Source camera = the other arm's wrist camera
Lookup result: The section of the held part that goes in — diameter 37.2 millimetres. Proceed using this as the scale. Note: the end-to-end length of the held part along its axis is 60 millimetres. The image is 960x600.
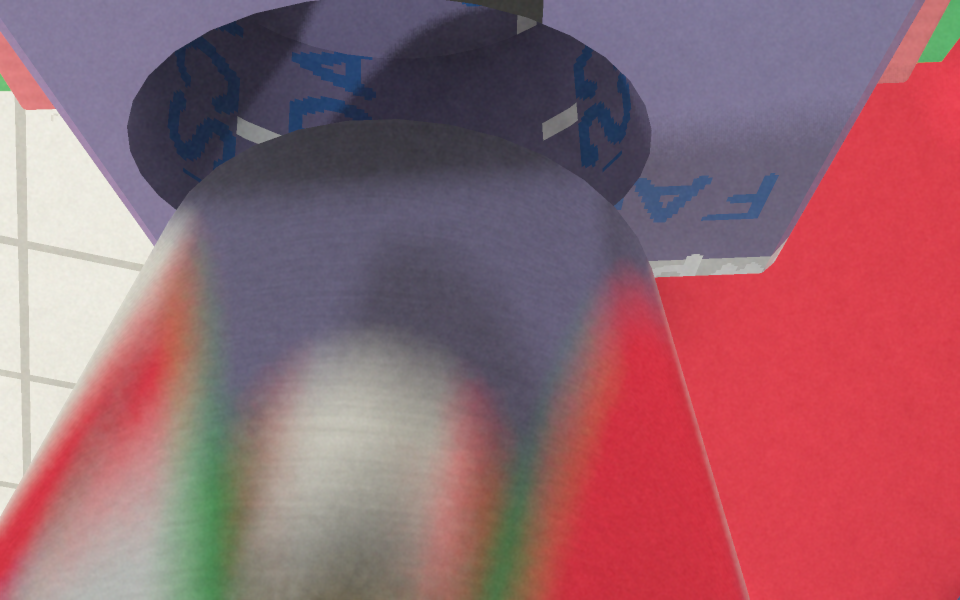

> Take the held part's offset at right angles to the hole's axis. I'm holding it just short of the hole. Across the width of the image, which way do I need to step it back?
To the left.

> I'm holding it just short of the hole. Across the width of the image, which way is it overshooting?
To the right.

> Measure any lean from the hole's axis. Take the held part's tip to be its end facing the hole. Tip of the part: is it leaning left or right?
Right.

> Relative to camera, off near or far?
Far

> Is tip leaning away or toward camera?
away

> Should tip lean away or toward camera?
toward

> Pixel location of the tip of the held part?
[407, 319]

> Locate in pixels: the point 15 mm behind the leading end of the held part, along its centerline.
[388, 490]

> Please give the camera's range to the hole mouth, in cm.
8.1 cm

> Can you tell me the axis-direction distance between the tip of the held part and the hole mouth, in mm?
11.9 mm

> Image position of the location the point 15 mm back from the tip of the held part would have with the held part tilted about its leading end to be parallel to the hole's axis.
[408, 519]

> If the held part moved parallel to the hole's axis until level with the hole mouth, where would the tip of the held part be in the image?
[406, 181]
